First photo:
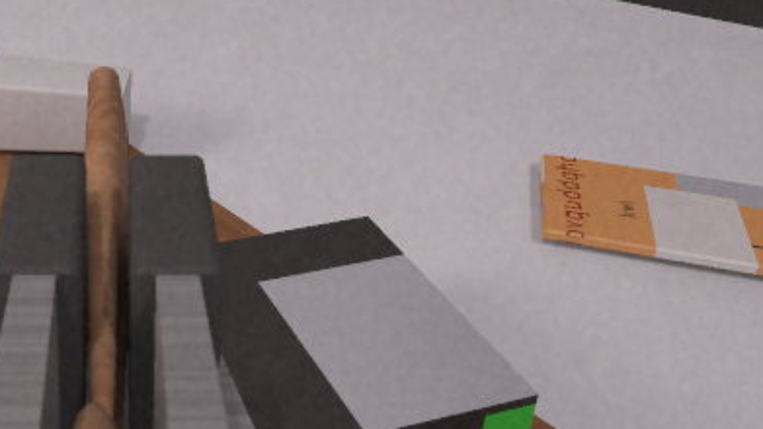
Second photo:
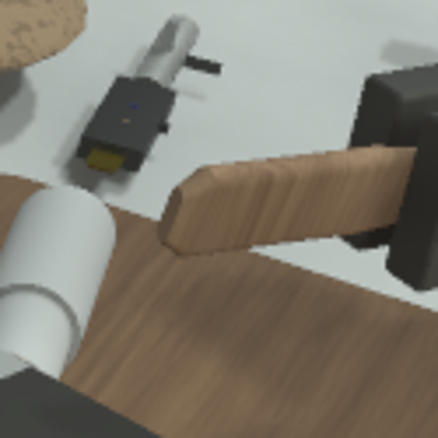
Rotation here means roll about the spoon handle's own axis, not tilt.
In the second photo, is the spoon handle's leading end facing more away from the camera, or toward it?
Toward
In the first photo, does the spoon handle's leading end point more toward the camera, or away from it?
Away
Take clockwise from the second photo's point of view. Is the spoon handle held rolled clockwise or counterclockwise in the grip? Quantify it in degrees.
Clockwise, 8 degrees
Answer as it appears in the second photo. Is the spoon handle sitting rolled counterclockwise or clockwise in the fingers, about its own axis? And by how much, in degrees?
Clockwise, 8 degrees
